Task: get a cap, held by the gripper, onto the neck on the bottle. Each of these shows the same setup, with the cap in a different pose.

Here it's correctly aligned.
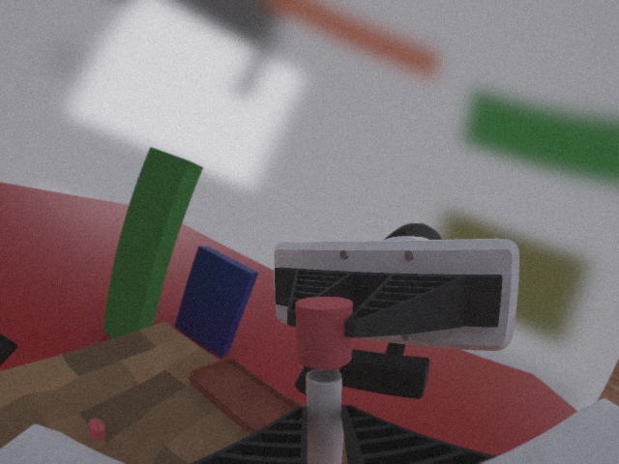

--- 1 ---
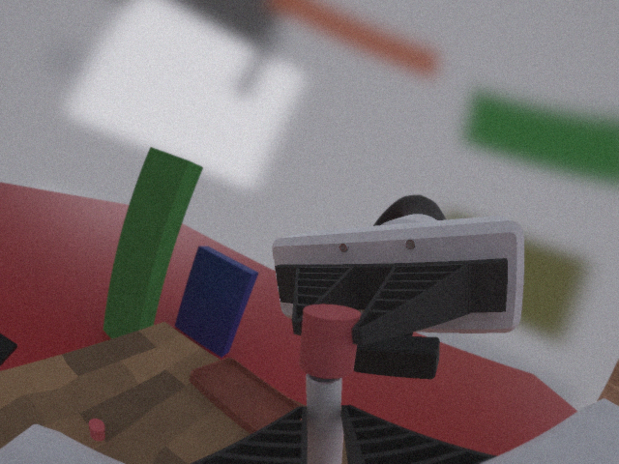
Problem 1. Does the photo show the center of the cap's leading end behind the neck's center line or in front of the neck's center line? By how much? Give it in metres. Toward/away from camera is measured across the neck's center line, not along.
In front, 0.0014 m
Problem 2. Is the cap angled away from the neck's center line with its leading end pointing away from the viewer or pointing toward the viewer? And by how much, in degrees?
0 degrees
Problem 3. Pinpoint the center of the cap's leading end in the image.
[326, 366]
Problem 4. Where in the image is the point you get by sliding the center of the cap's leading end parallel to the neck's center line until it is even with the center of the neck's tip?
[326, 377]
